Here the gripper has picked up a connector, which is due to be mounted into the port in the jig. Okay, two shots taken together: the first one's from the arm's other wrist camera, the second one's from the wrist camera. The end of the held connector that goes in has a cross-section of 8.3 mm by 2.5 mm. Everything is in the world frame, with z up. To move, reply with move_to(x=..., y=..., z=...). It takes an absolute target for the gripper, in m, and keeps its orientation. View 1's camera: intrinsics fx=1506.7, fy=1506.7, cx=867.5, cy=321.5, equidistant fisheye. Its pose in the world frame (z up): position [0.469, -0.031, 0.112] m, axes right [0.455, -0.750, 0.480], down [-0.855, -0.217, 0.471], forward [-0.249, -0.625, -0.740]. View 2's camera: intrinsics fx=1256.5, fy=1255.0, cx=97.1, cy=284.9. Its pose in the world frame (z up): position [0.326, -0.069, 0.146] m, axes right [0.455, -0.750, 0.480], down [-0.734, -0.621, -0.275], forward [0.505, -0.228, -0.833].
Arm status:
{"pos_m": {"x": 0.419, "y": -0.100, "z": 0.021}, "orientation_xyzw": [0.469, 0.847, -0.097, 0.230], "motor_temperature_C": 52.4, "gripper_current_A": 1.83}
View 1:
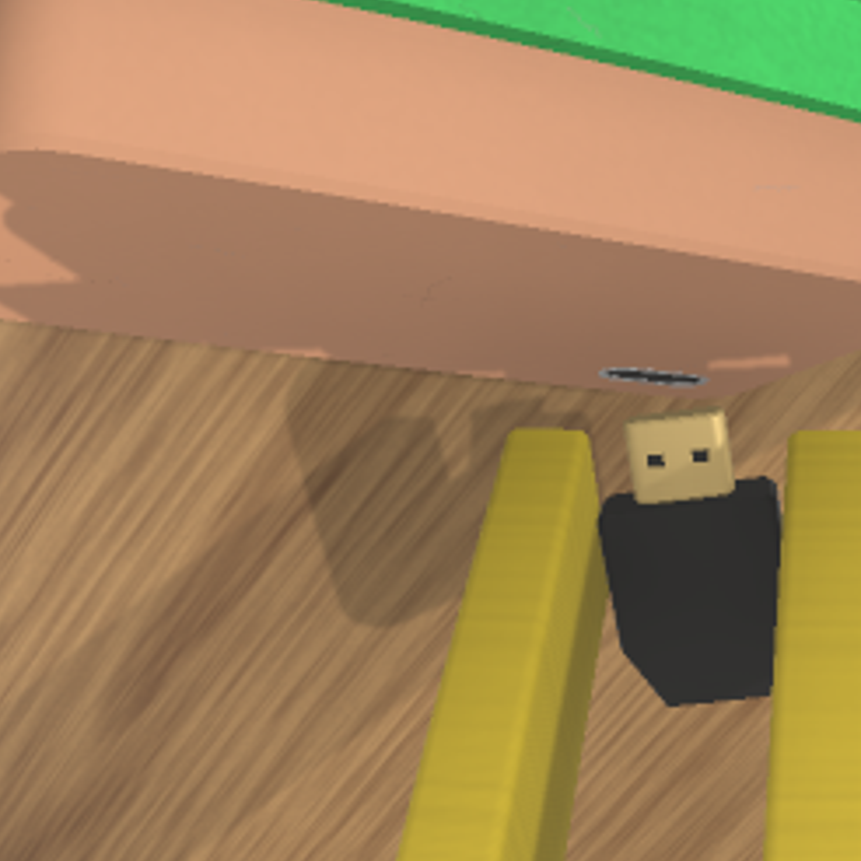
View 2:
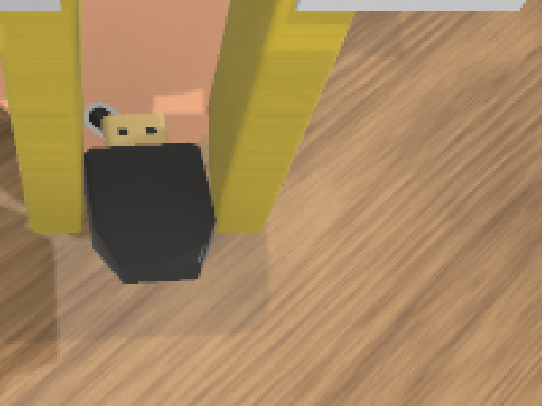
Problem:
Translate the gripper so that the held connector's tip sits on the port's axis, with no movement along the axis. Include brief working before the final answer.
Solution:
Now at {"x": 0.419, "y": -0.100, "z": 0.021}
Move by {"x": -0.002, "y": 0.000, "z": -0.002}
x: 0.419 - 0.002 = 0.417
y: -0.100 + 0.000 = -0.100
z: 0.021 - 0.002 = 0.019
Answer: move_to(x=0.417, y=-0.100, z=0.019)
